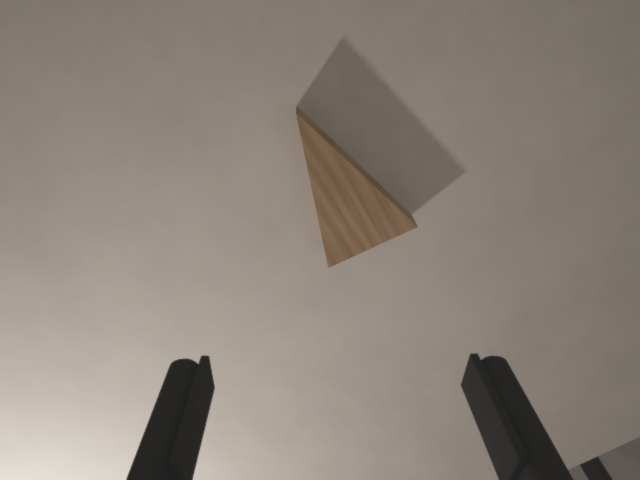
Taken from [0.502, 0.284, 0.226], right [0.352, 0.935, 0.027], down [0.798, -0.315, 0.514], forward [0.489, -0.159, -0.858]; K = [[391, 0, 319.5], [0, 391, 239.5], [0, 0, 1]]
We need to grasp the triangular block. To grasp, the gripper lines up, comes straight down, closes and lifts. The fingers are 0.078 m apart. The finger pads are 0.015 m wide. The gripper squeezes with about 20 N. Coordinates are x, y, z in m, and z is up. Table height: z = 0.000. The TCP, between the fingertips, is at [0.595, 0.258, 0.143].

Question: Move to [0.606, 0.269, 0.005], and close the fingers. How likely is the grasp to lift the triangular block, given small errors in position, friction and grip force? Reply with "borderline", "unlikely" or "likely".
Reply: borderline

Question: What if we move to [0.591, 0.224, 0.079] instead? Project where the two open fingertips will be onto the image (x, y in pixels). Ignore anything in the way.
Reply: [171, 271] and [342, 271]

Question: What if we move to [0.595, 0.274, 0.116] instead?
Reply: [268, 298] and [483, 297]
